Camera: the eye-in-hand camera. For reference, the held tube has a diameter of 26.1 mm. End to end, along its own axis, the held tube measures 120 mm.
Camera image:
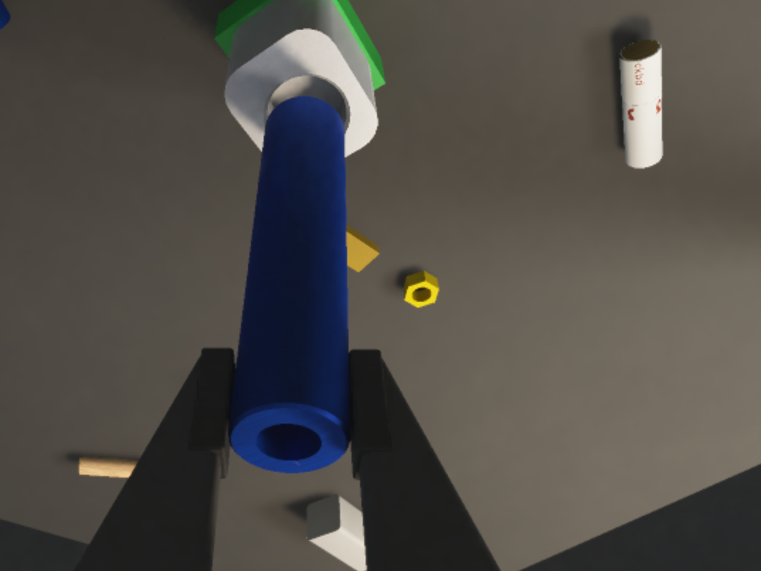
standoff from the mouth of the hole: 9.4 mm
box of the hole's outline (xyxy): [267, 77, 346, 152]
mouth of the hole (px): (307, 116)
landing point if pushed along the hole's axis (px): (304, 119)
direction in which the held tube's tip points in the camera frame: [0.03, -0.77, 0.64]
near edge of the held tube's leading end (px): (304, 96)

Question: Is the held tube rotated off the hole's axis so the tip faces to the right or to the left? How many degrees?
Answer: right, 2°
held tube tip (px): (304, 134)

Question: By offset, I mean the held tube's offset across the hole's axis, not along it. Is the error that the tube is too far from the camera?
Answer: Yes

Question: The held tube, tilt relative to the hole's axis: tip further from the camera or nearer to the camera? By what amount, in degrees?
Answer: nearer, 1°
